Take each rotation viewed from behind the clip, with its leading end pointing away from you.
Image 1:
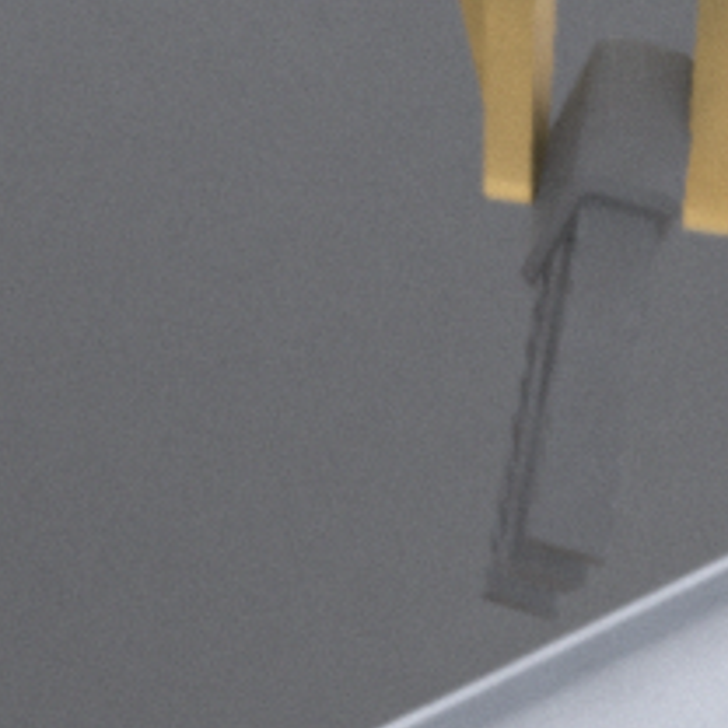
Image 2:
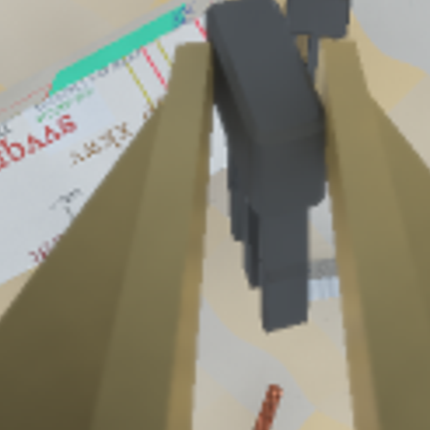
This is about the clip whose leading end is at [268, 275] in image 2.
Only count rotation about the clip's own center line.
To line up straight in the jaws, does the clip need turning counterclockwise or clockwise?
clockwise
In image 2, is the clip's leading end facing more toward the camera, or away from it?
away
